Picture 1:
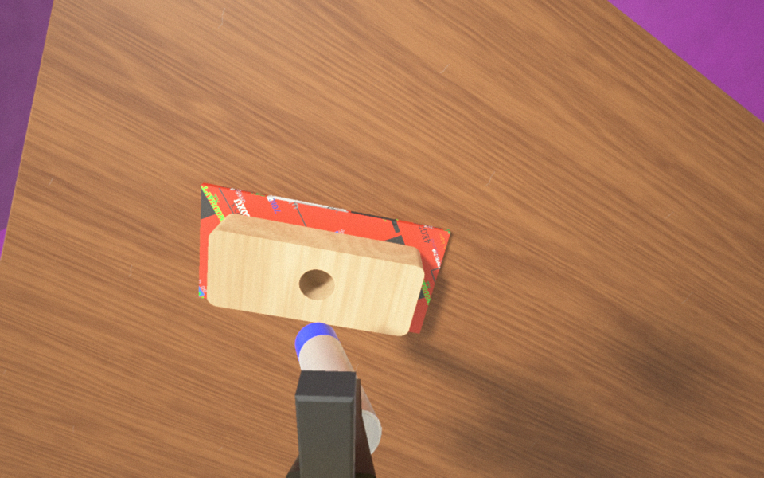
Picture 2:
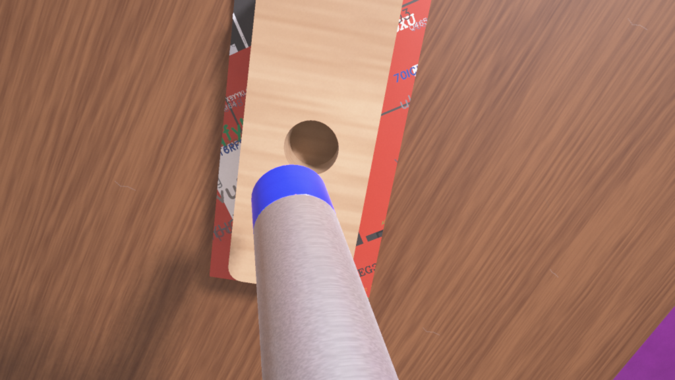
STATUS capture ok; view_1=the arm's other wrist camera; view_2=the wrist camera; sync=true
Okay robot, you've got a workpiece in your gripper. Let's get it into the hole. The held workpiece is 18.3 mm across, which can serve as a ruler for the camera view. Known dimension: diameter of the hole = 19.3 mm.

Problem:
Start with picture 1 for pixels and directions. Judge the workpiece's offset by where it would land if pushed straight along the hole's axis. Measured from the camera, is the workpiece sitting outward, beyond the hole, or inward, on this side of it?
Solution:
Outward
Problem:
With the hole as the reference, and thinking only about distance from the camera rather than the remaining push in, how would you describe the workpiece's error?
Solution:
Further from the camera than the target
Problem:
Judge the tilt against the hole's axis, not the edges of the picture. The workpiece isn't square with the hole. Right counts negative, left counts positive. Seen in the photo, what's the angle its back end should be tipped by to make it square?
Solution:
14°
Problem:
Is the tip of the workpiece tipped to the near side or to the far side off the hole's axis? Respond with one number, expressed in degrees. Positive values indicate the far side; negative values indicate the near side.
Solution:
17
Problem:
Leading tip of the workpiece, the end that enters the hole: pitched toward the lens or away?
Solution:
Away
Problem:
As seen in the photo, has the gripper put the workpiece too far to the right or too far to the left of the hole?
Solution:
It has put it too far to the right.
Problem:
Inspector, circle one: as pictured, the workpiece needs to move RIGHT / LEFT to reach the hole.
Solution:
Left
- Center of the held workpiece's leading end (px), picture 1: [316, 341]
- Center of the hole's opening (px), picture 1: [316, 285]
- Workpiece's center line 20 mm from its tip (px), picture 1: [324, 363]
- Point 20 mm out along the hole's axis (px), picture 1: [311, 306]
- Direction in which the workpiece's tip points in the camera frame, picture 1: [-0.31, -0.20, 0.93]
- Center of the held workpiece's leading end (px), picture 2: [289, 197]
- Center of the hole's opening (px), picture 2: [311, 148]
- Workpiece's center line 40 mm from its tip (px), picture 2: [319, 333]
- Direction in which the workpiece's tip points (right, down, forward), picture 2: [-0.22, -0.52, 0.82]
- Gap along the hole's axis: 43.3 mm
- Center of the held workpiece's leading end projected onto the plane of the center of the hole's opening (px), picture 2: [304, 164]
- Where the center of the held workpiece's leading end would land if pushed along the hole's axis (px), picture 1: [327, 289]
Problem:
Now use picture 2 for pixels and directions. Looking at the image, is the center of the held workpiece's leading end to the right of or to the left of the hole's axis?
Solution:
Left
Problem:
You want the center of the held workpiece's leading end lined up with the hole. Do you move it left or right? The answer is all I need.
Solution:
Right
